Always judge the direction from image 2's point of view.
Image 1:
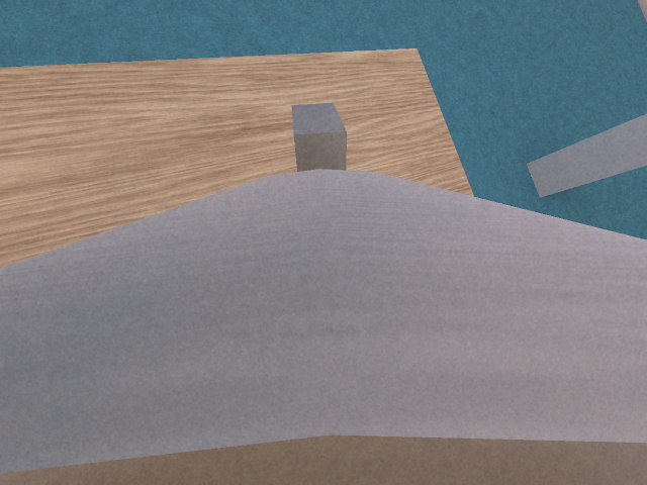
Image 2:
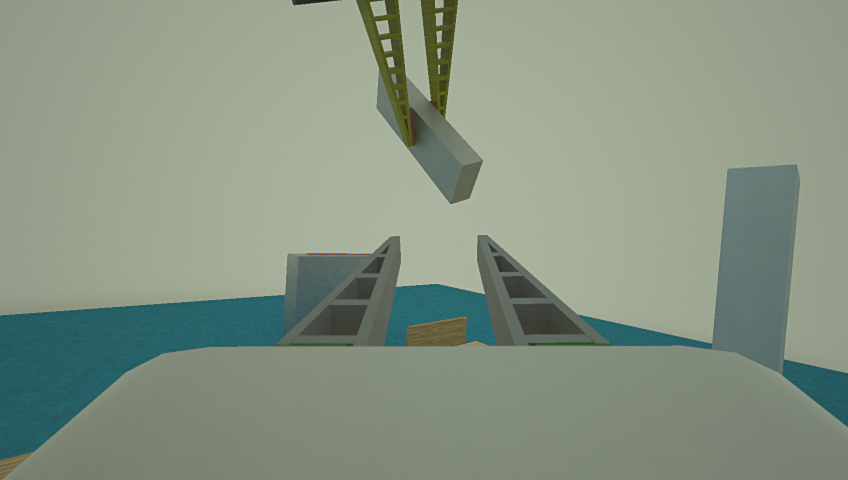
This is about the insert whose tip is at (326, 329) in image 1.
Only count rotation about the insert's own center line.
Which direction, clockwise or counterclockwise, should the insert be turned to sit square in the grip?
counterclockwise

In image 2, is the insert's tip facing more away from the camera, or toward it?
toward
